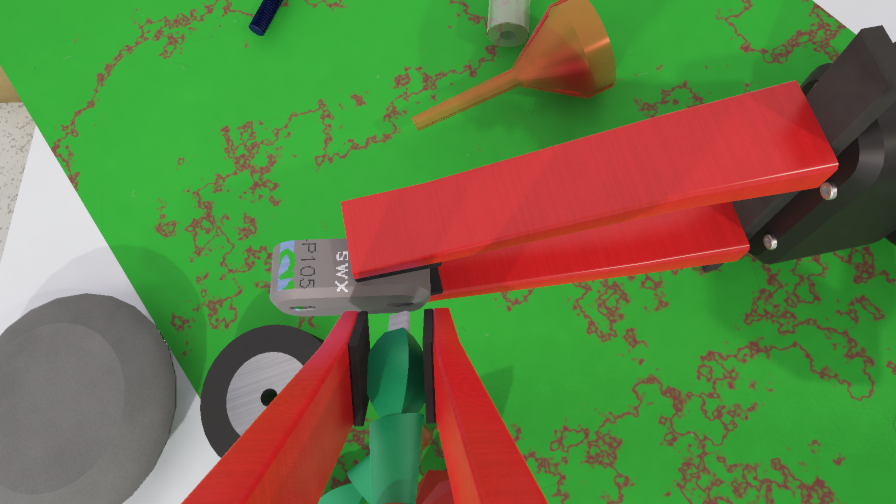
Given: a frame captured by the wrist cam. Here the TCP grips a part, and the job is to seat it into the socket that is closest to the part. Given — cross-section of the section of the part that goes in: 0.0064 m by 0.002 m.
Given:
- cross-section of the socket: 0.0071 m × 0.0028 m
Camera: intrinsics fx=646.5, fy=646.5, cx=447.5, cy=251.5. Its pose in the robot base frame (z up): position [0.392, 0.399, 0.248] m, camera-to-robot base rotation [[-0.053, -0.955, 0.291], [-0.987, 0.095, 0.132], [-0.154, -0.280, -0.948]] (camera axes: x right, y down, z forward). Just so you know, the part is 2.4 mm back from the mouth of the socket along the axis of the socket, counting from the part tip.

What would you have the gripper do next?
Tilt the part's back end 2° right and 15° away from the camera, pivoting on its tip. Roll it 25° clockwise, as seen from its back end. Shift the part 1.5 mm towards the camera. Then slide it straight in.
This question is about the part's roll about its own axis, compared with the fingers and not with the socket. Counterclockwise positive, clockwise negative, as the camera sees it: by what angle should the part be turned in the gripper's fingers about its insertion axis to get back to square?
-25°
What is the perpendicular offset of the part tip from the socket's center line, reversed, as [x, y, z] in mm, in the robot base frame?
[0.1, -0.6, 1.3]
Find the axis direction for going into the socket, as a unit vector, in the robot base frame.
[0.99, 0.00, -0.10]
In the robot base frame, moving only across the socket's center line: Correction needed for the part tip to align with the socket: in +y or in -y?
-y
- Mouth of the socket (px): [400, 304]
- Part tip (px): [399, 314]
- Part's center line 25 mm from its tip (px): [396, 399]
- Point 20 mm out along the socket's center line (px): [401, 377]
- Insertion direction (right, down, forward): [-0.04, -0.92, 0.39]
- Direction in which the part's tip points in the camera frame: [-0.02, -0.79, 0.61]
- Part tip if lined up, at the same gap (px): [400, 313]
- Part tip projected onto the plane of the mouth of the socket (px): [399, 306]
